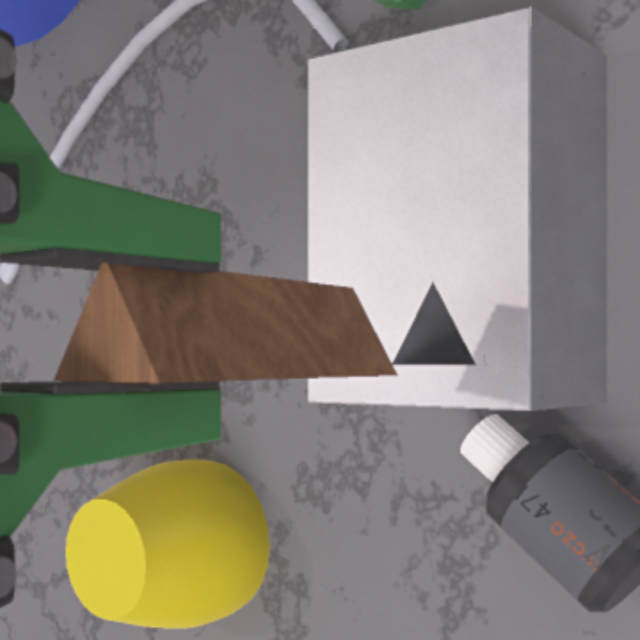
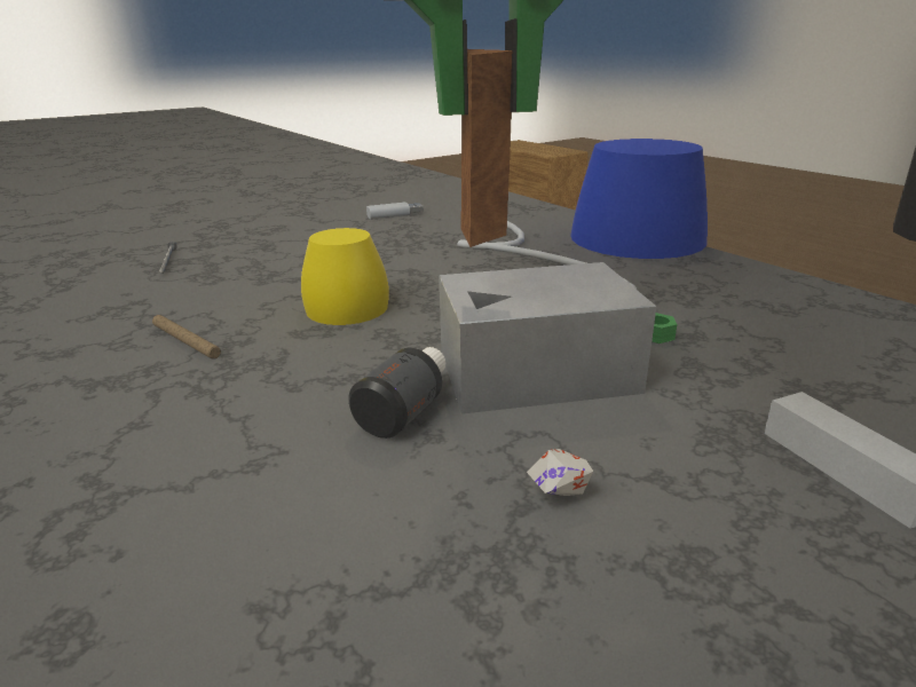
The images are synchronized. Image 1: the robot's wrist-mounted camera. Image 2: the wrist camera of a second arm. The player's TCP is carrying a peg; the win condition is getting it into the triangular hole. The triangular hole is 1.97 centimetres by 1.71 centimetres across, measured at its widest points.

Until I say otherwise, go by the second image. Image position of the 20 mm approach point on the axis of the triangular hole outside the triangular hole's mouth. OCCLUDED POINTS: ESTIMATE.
(485, 250)
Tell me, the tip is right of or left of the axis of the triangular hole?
Left
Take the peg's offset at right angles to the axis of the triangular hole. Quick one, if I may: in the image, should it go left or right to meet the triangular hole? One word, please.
right
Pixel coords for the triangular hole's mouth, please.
(485, 298)
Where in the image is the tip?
(479, 237)
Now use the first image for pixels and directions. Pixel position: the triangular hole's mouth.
(432, 337)
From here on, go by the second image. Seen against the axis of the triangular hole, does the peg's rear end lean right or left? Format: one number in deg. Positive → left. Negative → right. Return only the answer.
-1
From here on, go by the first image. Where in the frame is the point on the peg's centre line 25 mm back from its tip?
(277, 344)
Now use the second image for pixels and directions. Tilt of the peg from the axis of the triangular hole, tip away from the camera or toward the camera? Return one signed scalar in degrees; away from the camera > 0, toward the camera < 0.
5
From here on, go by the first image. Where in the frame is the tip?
(353, 345)
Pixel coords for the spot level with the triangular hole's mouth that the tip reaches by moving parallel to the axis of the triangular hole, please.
(422, 347)
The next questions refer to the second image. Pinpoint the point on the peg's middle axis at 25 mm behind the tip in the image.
(480, 172)
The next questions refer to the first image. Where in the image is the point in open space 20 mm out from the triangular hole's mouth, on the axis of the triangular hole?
(378, 335)
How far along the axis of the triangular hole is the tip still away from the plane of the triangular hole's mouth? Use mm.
24.7 mm
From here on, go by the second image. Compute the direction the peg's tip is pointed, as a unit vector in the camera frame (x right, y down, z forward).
[0.00, 0.85, 0.52]
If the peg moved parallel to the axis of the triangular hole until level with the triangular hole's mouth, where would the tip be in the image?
(479, 296)
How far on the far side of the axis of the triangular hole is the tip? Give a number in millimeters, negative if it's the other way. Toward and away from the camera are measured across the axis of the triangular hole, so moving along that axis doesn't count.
2.0
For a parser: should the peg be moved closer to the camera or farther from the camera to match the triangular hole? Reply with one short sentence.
It should be moved closer to the camera.
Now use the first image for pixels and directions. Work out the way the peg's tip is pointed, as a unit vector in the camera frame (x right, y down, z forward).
[0.55, 0.00, 0.84]
